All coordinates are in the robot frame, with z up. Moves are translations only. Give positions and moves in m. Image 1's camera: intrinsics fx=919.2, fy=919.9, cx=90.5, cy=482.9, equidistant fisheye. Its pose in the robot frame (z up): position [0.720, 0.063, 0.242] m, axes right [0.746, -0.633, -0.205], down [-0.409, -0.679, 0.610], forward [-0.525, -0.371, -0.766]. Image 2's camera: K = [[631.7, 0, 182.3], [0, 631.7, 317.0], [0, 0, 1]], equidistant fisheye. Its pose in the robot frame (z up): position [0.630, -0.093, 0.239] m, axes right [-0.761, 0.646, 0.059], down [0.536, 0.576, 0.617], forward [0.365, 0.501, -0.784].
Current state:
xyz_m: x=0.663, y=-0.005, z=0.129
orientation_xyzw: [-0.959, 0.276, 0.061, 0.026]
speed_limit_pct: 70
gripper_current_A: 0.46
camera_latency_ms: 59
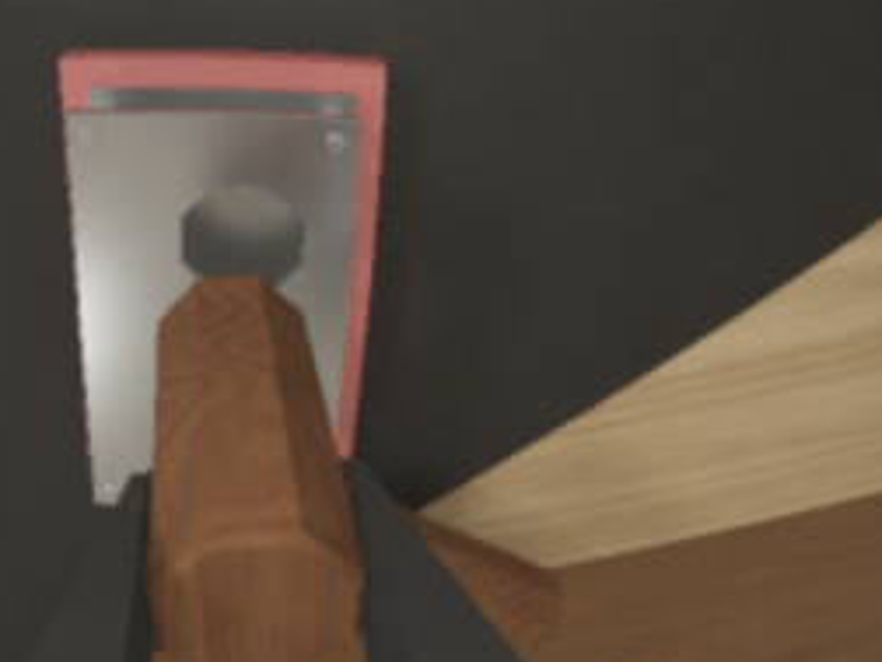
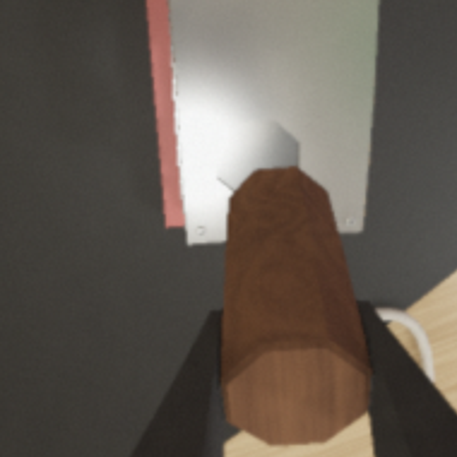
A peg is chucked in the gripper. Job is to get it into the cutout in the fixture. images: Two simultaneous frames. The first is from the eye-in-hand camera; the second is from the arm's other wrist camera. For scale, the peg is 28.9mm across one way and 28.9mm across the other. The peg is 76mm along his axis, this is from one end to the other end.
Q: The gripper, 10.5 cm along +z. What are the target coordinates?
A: x=0.663, y=-0.005, z=0.234
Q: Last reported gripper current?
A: 0.46 A
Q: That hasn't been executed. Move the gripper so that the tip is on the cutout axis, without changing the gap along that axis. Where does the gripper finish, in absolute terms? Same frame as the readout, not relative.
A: x=0.664, y=-0.002, z=0.129
